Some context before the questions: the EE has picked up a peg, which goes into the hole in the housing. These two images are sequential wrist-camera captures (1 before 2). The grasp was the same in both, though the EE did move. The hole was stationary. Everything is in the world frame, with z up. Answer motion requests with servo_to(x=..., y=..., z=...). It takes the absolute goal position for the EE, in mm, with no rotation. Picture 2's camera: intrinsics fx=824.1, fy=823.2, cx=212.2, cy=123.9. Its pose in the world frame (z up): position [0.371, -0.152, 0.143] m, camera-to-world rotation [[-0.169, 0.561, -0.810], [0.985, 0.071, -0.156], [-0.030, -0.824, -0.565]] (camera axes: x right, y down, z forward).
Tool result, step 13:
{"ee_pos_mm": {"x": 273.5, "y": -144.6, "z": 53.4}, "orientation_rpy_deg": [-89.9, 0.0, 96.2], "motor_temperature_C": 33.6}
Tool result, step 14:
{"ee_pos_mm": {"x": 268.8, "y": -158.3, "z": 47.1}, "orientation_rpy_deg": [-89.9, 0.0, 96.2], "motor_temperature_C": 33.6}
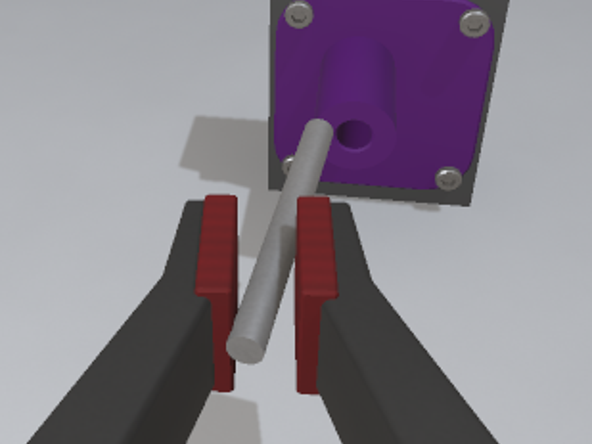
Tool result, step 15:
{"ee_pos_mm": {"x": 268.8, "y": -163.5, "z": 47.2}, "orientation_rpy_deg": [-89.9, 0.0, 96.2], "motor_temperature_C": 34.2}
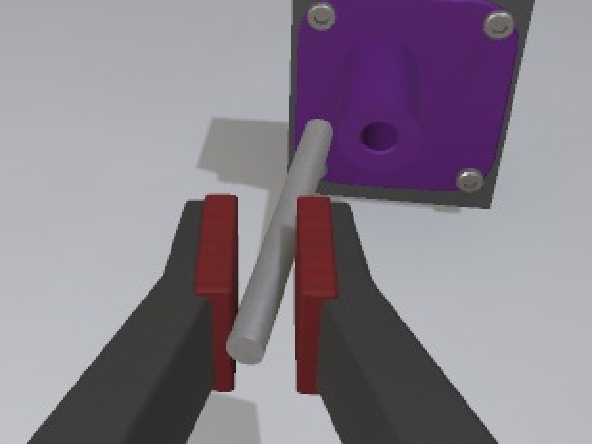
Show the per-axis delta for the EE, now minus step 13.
{"x": -4.7, "y": -18.9, "z": -6.2}
